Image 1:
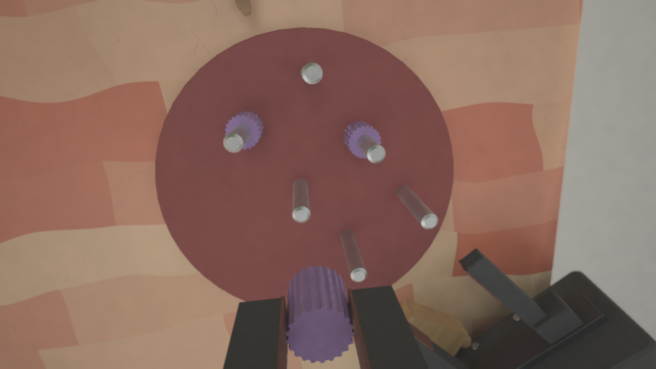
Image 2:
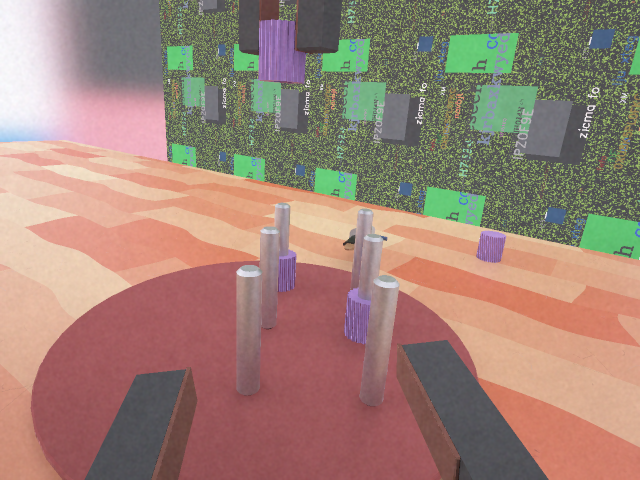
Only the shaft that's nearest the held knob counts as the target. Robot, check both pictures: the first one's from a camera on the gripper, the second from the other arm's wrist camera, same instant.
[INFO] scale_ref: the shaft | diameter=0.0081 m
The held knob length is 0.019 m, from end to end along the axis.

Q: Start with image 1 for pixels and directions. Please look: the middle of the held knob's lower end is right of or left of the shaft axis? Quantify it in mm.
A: right, 3.5 mm
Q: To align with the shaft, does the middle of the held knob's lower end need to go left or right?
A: left
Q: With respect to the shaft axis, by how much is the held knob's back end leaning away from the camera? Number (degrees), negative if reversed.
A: 0
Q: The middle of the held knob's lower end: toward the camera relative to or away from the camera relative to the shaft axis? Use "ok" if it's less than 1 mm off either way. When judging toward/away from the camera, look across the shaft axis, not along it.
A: ok
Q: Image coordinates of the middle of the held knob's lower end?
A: (316,290)
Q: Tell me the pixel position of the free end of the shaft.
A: (301,215)
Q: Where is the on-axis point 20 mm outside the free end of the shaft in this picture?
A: (302,235)
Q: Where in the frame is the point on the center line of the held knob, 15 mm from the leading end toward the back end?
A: (319,325)
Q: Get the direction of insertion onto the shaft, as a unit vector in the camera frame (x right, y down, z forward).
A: [-0.09, -0.32, 0.94]
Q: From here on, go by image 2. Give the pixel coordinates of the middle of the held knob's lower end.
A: (281,81)
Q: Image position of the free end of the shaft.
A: (270,228)
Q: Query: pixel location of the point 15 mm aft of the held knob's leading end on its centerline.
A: (283,36)
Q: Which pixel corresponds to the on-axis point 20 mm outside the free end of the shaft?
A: (271,180)
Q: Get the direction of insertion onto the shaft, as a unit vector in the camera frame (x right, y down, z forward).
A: [-0.06, 0.95, 0.32]
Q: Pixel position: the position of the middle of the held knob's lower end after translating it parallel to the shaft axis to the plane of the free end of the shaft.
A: (276,230)
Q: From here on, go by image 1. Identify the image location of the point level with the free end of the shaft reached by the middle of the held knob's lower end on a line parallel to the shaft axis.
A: (309,214)
